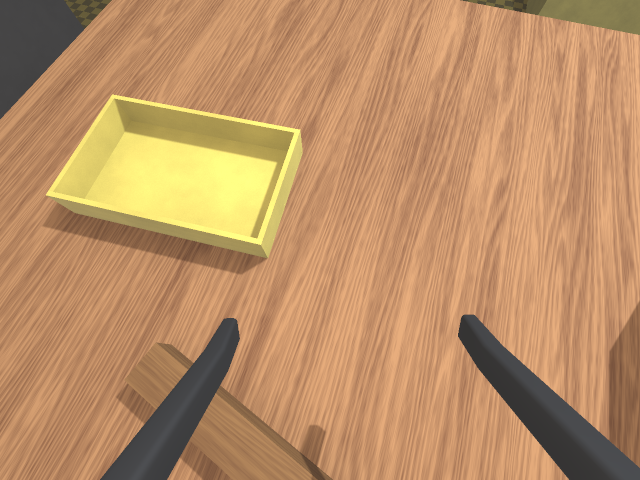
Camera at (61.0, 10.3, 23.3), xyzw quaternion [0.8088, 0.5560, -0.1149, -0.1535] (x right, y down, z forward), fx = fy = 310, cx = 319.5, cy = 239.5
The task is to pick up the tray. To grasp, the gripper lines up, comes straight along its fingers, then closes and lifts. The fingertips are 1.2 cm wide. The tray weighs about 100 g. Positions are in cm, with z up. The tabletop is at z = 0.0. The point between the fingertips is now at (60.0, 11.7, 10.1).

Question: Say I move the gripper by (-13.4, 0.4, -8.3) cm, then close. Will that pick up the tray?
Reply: Yes.

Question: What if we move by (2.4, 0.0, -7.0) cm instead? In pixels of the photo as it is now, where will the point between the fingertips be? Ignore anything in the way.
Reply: (355, 379)

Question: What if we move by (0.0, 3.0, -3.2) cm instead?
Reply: (398, 313)

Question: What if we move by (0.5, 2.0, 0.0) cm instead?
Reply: (396, 322)

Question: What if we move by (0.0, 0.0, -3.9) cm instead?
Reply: (343, 336)

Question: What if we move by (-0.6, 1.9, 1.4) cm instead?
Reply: (390, 291)

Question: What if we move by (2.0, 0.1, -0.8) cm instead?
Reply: (368, 377)

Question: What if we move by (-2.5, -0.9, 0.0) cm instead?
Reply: (306, 281)

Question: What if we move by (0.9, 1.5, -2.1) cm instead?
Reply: (381, 339)
